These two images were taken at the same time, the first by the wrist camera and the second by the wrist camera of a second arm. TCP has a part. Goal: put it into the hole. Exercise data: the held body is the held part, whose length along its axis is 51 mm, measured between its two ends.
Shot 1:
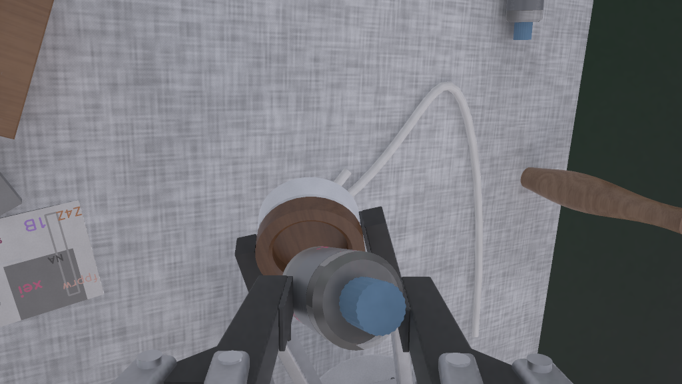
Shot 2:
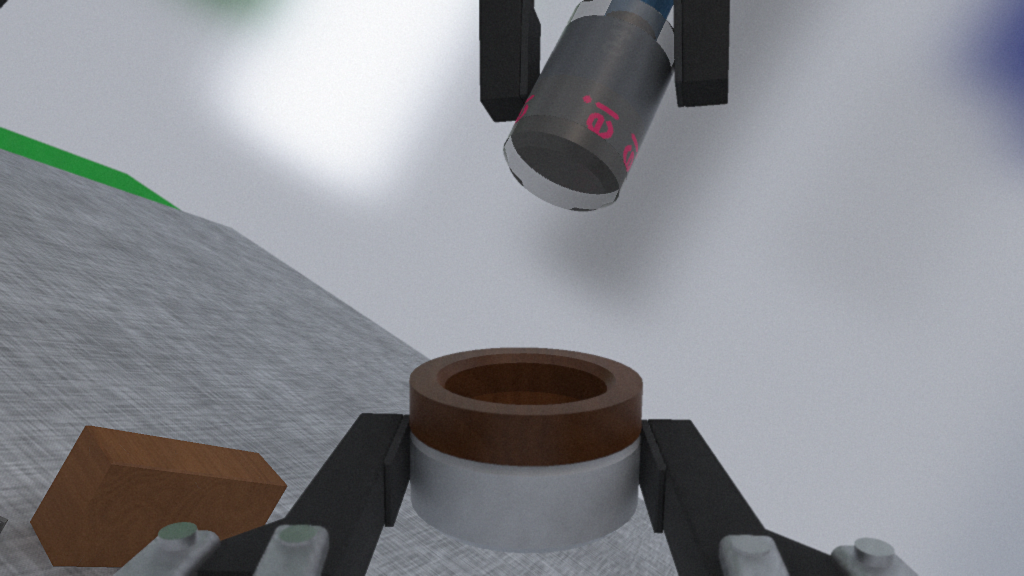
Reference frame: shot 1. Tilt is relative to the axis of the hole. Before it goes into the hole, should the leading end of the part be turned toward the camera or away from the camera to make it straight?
toward
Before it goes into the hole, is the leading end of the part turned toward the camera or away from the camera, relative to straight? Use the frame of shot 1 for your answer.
away
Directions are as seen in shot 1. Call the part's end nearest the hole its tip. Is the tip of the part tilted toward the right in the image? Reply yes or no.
no
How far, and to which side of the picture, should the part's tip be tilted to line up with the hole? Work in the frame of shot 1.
16° to the right
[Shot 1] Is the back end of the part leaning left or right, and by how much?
Right, 16°
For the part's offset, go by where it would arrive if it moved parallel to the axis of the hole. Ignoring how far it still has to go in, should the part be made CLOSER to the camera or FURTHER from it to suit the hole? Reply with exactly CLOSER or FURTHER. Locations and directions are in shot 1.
FURTHER
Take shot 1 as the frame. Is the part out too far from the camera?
No
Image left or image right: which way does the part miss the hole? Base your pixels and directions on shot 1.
Image right
